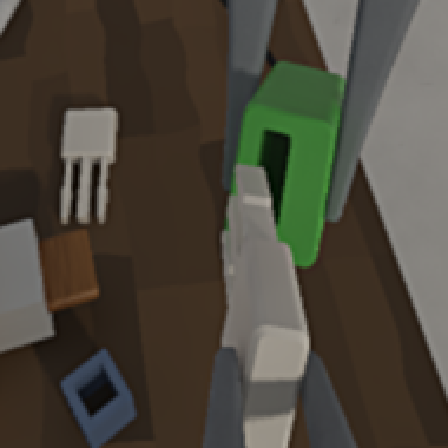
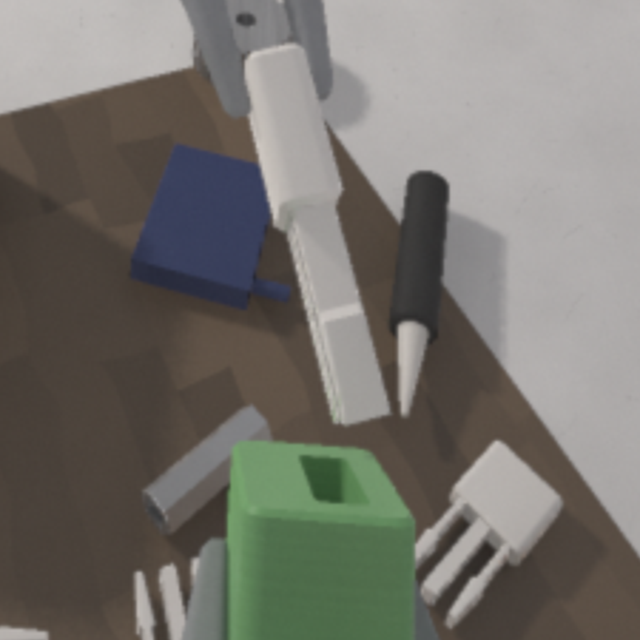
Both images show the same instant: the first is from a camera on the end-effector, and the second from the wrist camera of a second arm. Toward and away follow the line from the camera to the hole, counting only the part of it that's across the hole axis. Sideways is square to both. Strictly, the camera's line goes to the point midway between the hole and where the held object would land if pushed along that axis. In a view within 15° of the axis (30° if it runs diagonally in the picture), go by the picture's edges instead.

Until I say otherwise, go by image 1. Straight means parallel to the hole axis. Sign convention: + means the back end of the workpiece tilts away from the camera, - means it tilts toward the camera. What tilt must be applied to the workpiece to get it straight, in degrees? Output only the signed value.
-7.7
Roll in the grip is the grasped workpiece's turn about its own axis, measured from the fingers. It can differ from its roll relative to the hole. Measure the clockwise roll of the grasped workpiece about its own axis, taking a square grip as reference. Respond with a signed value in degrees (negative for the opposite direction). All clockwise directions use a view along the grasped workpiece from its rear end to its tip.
7.9
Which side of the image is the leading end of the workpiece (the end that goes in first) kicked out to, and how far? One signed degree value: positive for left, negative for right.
19.2°
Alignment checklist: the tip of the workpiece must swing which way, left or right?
right
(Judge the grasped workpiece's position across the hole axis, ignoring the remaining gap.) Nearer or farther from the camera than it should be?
farther
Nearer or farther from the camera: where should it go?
nearer
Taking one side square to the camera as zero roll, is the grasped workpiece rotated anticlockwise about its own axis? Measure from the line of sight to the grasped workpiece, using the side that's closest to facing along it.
no
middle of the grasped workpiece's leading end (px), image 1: [242, 203]
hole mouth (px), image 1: [270, 178]
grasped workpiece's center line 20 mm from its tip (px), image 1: [251, 270]
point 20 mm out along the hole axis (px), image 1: [255, 211]
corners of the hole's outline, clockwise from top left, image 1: [262, 127], [292, 135], [277, 229], [247, 220]
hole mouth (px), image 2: [331, 478]
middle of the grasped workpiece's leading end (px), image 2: [361, 418]
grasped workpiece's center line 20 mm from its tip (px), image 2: [320, 260]
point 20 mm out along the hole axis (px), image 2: [337, 305]
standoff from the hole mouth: 6.0 mm
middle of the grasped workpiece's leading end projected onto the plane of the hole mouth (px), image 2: [359, 470]
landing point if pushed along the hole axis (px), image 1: [247, 193]
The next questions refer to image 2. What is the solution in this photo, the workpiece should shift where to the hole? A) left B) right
A
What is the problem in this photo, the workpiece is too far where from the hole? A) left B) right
B
